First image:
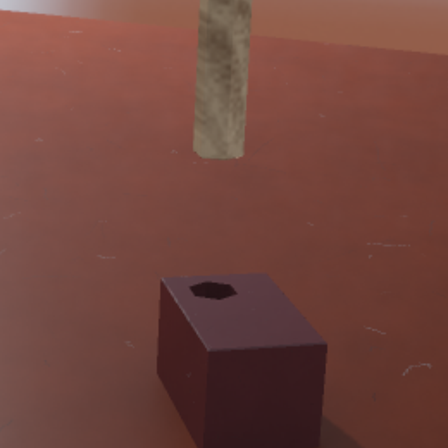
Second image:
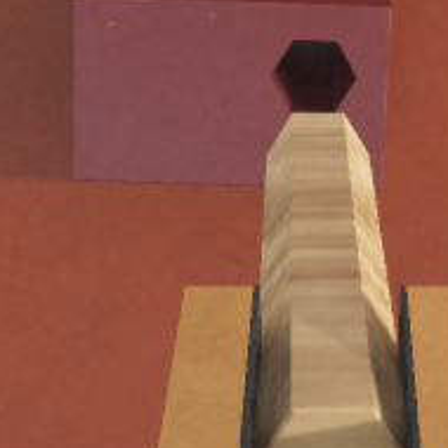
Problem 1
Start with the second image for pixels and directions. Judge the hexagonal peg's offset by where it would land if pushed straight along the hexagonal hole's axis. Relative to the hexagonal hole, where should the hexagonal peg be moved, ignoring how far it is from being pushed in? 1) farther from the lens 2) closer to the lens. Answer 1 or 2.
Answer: 1
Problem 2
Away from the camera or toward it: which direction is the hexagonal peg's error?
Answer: Toward the camera.
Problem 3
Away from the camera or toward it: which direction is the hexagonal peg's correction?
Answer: Away from the camera.
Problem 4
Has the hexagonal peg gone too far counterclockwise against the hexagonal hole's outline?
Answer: Yes
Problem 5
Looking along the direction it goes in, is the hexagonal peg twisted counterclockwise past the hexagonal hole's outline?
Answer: Yes.
